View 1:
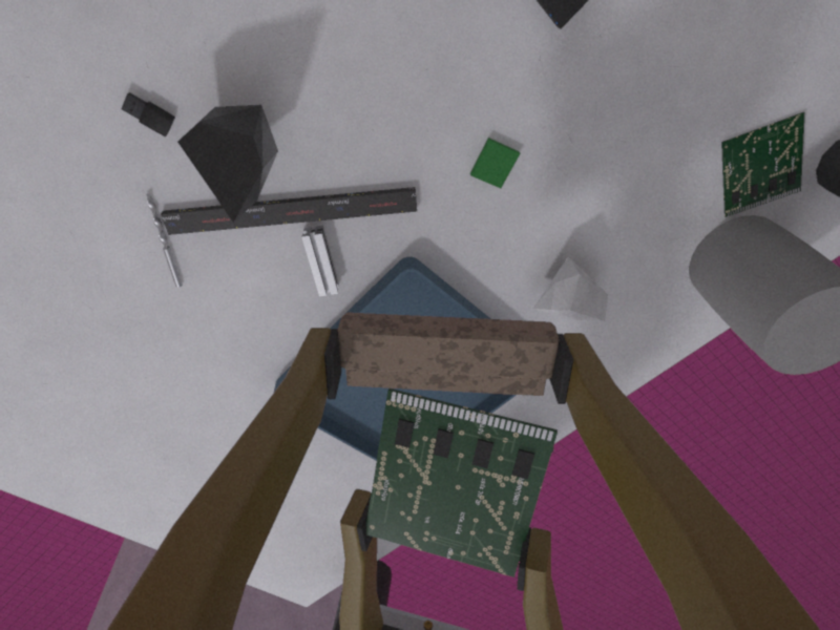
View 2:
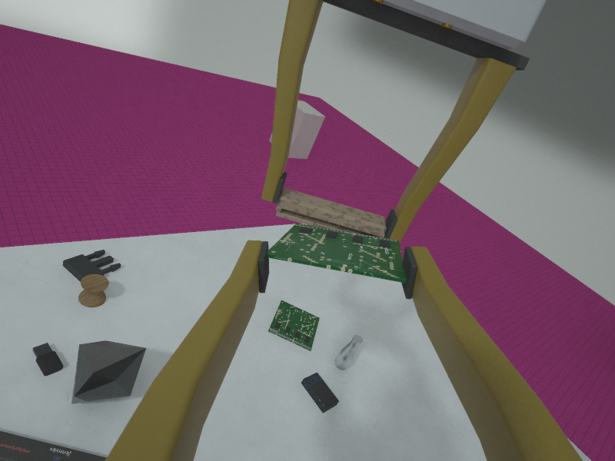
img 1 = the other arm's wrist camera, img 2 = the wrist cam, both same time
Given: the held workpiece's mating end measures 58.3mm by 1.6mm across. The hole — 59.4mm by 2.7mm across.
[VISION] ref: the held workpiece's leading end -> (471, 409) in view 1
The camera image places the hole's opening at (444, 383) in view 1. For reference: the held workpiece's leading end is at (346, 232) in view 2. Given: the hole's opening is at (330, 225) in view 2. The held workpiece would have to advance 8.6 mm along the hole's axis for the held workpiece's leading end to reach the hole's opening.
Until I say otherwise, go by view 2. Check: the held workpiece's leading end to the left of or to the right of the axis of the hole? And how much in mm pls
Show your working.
Leading end at (346, 232), hole at (330, 225)
Gap along the axis ≈ 8.6 mm
Pushed straight in, it lands at (346, 226)
Its miss has a component of 16.7 px right
Scale that way ≈ 1.72 px/mm
Offset = 16.7 / 1.72 = 9.7 mm
Final answer: 9.7 mm right
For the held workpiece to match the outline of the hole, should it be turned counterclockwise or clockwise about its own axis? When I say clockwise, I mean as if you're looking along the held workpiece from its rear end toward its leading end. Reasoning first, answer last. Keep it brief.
Across its leading end, its midline runs from (297, 224) to (397, 241)
Matched to the hole, that would run from (299, 216) to (394, 249)
So it's rolled about 9° counterclockwise
Final answer: Clockwise
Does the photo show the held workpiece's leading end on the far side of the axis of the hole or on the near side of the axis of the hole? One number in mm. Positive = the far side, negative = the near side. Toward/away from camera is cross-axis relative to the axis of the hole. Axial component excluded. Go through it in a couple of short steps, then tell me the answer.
View 2: leading end at (346, 232), hole at (330, 225)
View 1: leading end at (471, 409), hole at (444, 383)
Let g be the gap along the axis, d the offset away from view 2's camera, and s the offset to the right in view 2
s ≈ 9.7 mm
In view 2 it looks 3.1 mm out along the axis: 0.45 g + 0.89 d - 0.04 s = 3.1
In view 1 it looks 8.1 mm out along the axis: 0.76 g - 0.64 d + 0.13 s = 8.1
Solving: g = 8.6 mm, d = -0.4 mm
Final answer: -0.4
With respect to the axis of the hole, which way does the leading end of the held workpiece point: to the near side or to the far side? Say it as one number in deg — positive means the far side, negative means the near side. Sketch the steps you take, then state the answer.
If it were straight, the held workpiece would be seen about 27° from end-on
It's seen about 14° from end-on
Its rear end leans 27 - 14 = 13° to the near side, so its leading end points to the far side
Final answer: 13
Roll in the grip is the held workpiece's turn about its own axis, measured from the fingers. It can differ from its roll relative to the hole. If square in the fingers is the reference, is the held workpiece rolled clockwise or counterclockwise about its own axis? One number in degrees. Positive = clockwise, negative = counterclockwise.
6
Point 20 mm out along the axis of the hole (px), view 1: (442, 426)
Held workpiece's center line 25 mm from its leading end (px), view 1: (457, 469)
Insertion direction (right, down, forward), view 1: [0.01, -0.83, -0.56]
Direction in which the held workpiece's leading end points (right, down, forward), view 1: [0.16, -0.92, -0.36]
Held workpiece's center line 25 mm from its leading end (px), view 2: (342, 243)
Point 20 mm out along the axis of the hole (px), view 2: (328, 241)
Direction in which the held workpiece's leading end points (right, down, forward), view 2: [0.18, -0.22, 0.96]
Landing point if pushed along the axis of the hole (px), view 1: (473, 389)
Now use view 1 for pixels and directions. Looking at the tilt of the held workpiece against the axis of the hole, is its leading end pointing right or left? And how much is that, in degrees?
7 deg right
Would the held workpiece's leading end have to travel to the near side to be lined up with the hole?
No
